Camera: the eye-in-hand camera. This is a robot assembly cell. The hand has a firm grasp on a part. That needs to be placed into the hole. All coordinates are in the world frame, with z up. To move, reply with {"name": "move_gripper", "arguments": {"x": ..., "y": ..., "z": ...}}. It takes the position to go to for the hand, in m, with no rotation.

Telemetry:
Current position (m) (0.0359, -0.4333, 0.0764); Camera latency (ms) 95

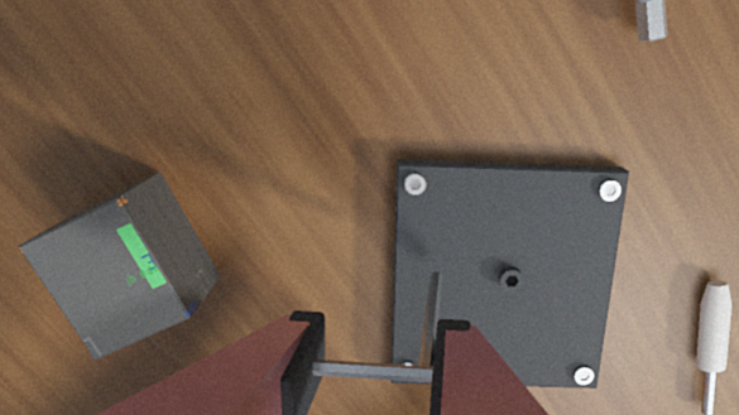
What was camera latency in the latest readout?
95 ms

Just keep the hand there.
{"name": "move_gripper", "arguments": {"x": 0.0359, "y": -0.4333, "z": 0.0764}}
